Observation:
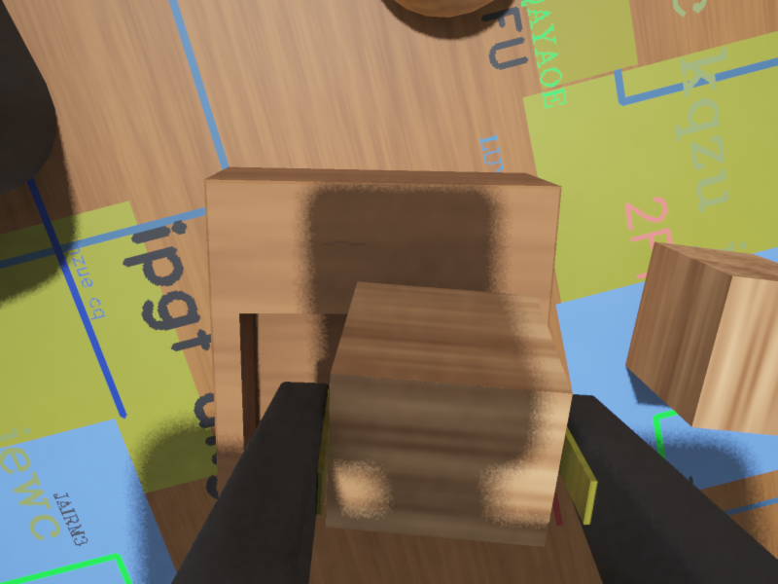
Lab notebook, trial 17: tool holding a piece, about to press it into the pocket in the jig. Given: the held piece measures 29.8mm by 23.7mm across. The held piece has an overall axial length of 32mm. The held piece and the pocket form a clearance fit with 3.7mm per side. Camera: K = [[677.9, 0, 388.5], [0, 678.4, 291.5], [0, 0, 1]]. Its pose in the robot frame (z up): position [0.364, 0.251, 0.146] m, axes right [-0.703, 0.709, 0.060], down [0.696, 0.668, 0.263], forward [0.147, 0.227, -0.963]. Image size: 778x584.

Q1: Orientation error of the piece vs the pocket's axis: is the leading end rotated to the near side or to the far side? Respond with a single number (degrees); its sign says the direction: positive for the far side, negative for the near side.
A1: -5
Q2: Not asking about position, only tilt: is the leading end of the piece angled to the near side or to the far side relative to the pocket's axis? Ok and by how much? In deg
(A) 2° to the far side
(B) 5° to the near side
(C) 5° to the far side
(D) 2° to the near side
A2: B
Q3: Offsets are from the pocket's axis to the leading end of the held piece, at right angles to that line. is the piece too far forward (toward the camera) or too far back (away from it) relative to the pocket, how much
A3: too far forward, 8.9 mm
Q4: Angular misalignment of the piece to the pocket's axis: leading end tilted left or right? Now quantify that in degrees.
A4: right, 8°
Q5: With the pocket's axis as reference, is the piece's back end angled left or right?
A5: left
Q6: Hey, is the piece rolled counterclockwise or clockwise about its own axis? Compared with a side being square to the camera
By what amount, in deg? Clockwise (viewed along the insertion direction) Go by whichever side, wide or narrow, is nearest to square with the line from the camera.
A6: clockwise, 6°
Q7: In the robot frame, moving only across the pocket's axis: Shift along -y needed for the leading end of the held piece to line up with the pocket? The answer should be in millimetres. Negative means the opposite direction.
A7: +4.3
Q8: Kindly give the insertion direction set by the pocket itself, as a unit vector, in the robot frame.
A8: [0.00, 0.00, -1.00]
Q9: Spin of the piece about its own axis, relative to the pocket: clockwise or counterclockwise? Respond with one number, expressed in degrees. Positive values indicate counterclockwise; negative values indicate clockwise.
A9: -2
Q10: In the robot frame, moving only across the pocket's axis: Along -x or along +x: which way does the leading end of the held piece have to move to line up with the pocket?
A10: +x
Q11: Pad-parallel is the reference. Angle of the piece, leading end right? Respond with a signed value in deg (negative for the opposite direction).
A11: +5
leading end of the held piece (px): (440, 352)
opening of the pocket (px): (340, 392)
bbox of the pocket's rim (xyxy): [239, 313, 441, 466]
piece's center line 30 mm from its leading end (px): (441, 455)
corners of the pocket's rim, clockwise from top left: (239, 313), (441, 314), (434, 465), (244, 466)
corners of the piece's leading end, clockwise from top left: (357, 281), (536, 295), (517, 418), (352, 404)
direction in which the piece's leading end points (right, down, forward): [0.06, -0.37, 0.93]
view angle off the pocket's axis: 24°
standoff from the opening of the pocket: 10.2 mm
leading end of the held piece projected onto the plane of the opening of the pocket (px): (433, 333)
